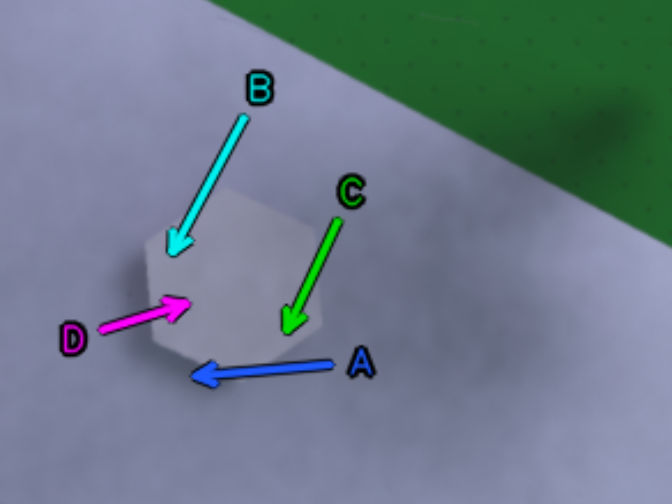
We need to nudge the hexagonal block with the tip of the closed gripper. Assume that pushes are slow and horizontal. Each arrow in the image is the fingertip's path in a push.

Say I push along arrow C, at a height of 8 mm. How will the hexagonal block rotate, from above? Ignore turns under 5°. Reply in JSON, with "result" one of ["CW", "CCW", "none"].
{"result": "CW"}
